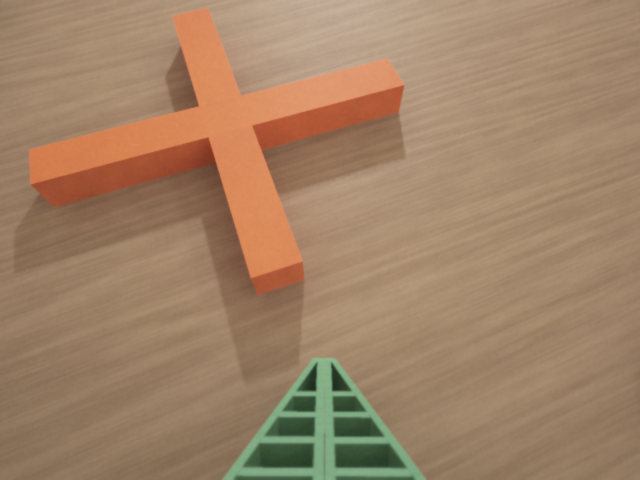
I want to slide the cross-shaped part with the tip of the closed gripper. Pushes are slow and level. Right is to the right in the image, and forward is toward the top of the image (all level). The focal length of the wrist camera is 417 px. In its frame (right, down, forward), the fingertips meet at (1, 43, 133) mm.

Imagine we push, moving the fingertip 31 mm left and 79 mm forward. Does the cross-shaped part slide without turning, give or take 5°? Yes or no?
Yes
